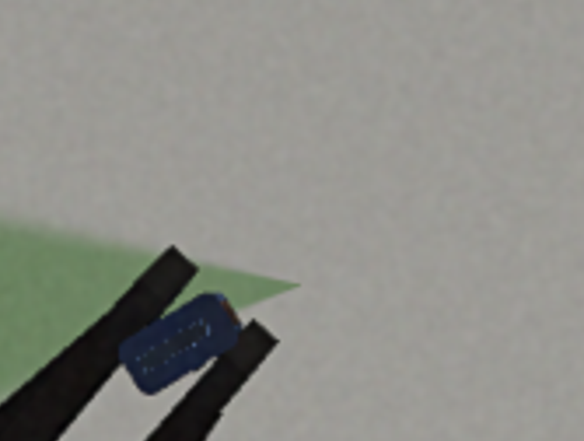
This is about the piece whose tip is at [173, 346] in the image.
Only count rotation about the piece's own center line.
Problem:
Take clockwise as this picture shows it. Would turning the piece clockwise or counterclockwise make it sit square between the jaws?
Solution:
counterclockwise
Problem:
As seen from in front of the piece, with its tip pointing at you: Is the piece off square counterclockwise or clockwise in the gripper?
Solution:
clockwise
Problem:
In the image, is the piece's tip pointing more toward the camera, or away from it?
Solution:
toward
